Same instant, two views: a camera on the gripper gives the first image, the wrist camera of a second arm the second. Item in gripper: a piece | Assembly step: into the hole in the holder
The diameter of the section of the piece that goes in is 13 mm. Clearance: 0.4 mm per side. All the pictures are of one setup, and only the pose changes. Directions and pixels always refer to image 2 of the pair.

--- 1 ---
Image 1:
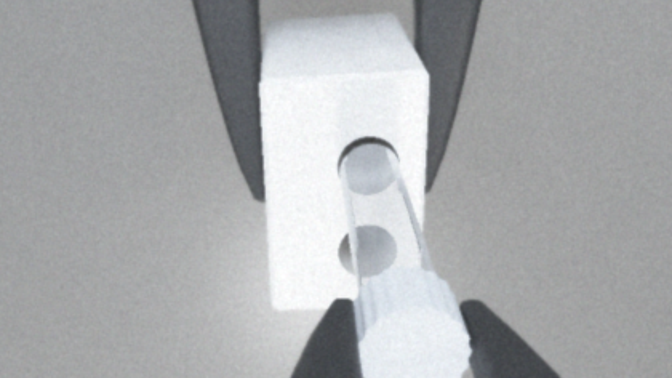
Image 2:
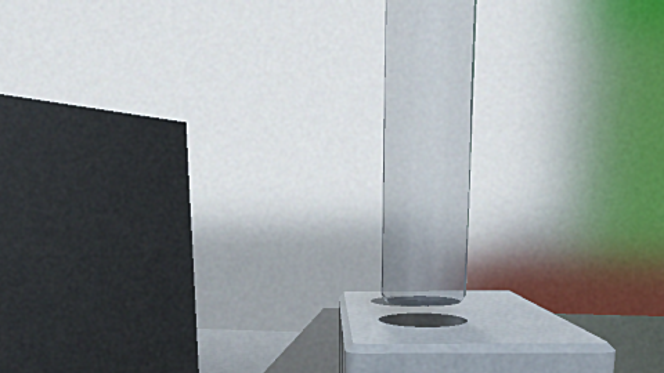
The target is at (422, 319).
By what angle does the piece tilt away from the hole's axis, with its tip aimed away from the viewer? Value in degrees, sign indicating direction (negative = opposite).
0
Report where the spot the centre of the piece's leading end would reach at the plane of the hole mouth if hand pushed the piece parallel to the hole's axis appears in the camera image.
(422, 319)
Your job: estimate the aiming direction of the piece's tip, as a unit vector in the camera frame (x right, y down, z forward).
[0.01, 0.98, 0.21]

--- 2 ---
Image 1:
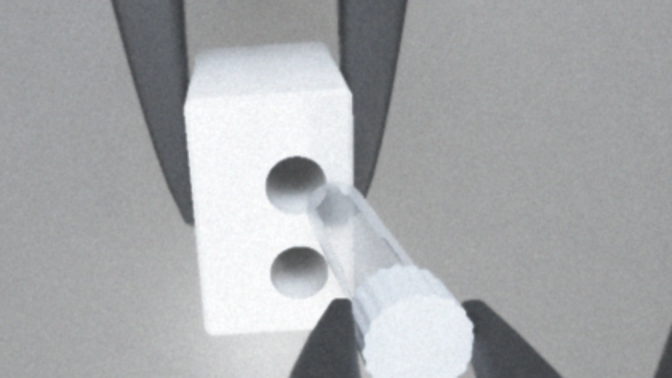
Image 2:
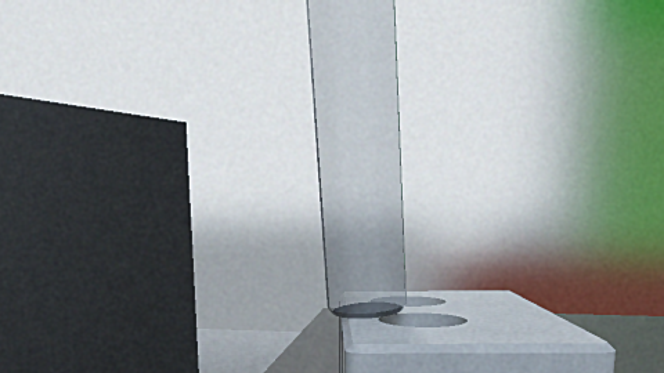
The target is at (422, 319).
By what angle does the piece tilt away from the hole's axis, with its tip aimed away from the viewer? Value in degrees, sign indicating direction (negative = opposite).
5
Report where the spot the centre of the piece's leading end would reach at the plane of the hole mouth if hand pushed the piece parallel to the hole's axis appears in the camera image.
(367, 314)
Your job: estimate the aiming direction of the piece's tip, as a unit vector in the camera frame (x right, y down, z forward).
[0.08, 0.96, 0.28]

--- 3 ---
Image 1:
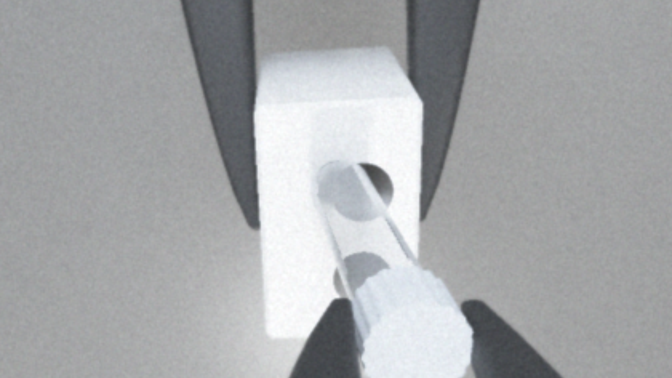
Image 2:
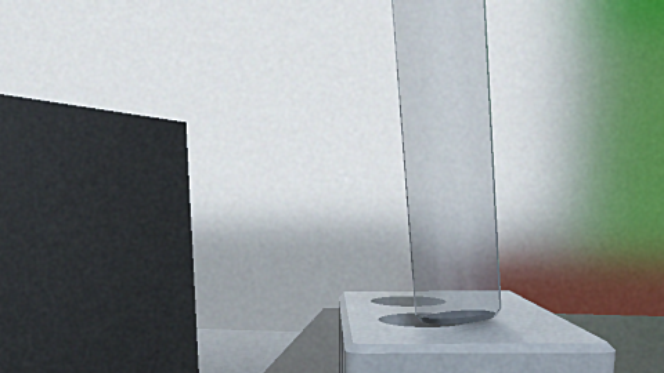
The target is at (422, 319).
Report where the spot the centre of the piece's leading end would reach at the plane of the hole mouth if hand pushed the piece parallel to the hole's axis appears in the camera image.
(458, 321)
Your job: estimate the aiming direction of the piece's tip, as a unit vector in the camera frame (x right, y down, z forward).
[0.11, 0.97, 0.21]
